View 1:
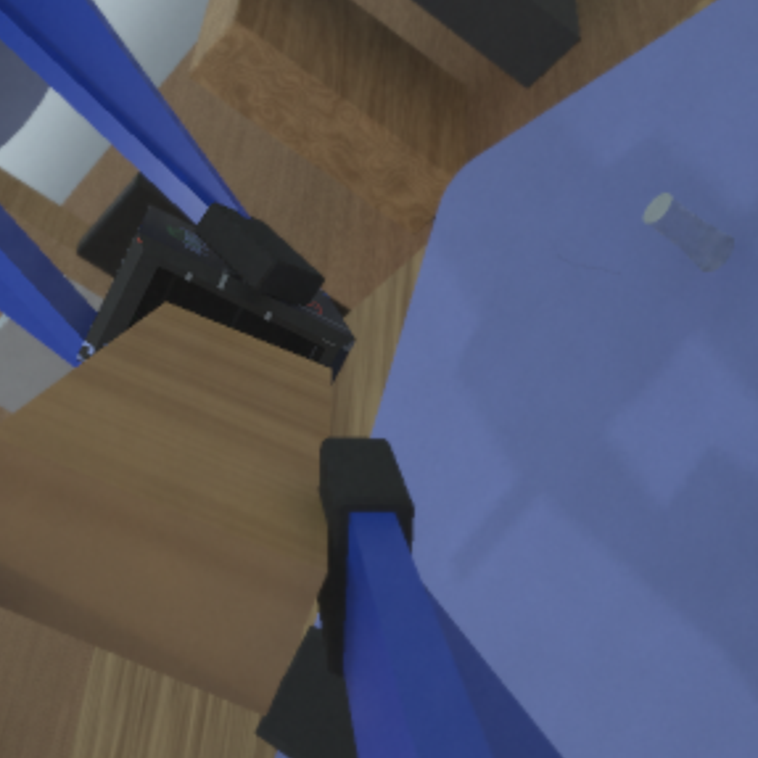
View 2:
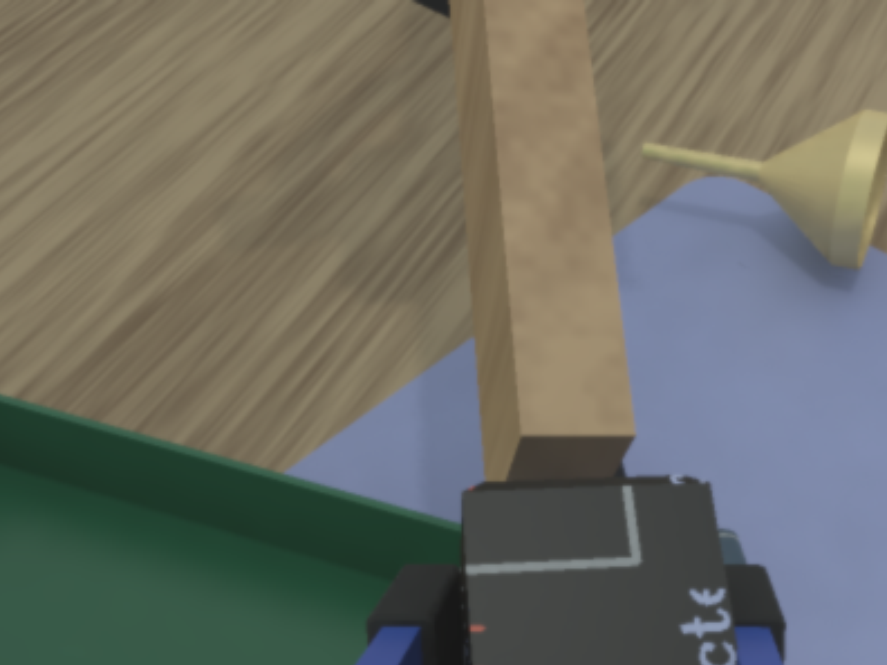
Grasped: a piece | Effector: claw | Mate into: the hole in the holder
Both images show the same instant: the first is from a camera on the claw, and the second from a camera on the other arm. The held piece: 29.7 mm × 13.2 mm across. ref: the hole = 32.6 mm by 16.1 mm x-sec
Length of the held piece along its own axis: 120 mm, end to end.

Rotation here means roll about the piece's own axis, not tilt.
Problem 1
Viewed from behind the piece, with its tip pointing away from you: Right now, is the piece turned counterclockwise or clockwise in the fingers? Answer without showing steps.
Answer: clockwise

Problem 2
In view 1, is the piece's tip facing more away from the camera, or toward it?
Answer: away

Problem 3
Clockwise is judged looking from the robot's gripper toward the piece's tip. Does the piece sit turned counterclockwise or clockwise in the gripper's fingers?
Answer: clockwise
